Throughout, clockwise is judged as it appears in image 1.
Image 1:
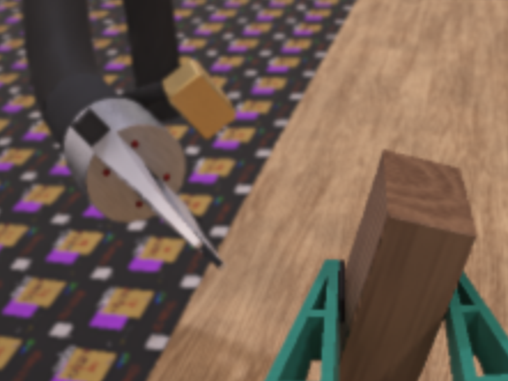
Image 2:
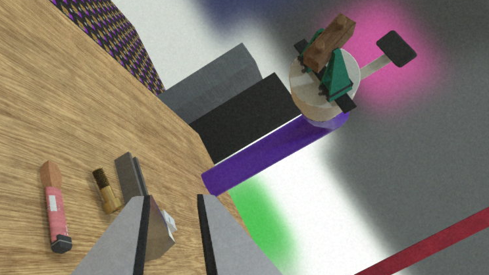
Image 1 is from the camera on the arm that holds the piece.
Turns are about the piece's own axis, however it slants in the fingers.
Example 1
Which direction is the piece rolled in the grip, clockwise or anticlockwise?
clockwise
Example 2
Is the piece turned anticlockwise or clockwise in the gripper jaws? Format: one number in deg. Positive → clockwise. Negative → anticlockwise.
+17.2
